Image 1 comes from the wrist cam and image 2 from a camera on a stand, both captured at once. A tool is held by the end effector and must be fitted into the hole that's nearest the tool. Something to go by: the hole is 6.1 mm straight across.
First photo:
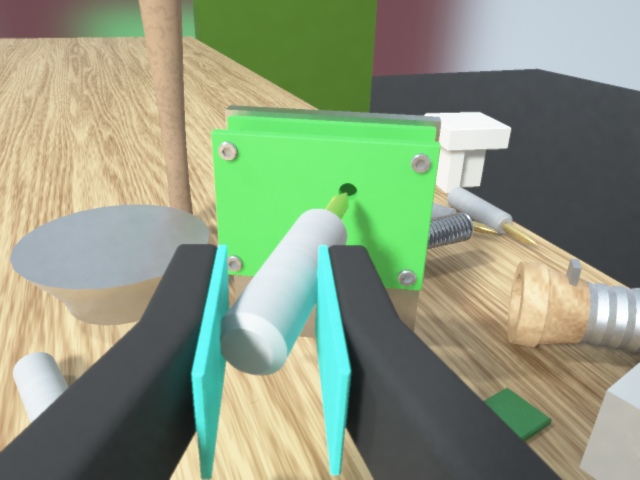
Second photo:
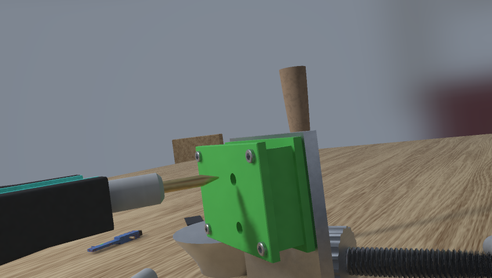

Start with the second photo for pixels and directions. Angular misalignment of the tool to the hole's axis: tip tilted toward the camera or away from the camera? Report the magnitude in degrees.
9° toward
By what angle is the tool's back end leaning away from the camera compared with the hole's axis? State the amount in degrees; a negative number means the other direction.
+9
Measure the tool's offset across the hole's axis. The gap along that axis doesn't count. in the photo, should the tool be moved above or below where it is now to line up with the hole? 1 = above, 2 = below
2
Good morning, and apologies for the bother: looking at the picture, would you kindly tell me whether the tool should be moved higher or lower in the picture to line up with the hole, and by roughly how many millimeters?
Lower, by 2 mm
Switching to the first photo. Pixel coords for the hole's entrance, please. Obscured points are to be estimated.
(347, 192)
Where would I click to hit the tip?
(346, 193)
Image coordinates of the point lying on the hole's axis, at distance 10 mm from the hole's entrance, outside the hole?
(345, 203)
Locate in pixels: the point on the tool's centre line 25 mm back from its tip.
(324, 227)
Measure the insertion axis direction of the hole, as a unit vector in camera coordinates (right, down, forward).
[0.12, -0.45, 0.89]
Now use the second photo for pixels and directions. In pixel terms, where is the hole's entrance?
(233, 179)
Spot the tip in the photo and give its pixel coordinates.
(218, 177)
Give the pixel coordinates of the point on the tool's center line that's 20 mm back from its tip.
(176, 184)
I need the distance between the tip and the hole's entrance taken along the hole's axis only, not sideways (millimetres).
7
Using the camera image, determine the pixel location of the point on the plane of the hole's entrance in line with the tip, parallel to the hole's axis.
(232, 175)
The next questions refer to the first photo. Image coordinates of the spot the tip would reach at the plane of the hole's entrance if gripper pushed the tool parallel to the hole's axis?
(347, 185)
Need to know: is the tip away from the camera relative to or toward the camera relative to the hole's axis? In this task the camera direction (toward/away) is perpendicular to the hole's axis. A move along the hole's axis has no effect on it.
toward
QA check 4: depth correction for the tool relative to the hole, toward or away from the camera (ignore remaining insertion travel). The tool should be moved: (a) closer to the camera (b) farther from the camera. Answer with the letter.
b
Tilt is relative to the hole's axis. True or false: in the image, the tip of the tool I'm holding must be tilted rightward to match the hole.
False
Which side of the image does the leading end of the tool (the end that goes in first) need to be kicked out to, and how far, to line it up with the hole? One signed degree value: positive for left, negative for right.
9°
